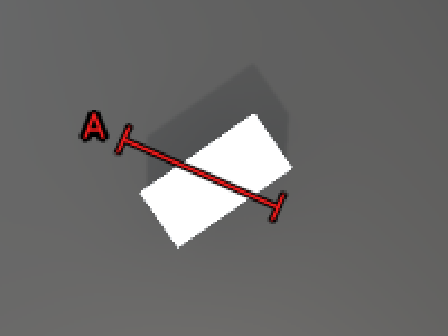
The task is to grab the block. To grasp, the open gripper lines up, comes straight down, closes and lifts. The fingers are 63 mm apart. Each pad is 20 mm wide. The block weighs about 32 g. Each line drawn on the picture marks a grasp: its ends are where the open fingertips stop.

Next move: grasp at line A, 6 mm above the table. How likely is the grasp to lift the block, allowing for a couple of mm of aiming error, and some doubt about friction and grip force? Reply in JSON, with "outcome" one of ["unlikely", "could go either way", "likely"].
{"outcome": "likely"}
